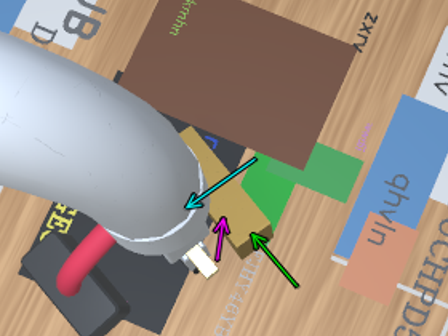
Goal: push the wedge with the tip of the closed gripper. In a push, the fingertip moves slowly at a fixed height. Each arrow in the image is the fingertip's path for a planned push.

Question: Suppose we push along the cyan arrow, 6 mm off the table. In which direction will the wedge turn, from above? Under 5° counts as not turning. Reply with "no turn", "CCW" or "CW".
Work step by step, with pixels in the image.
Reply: The push goes from (254, 159) to (187, 207).
In the image, it goes mostly left.
The center of mass is at (226, 203). Projected to the push's height, it's at (227, 207).
The push's line passes above the center of mass.
Pushing left, above the center of mass, turns it counterclockwise.
Answer: CCW
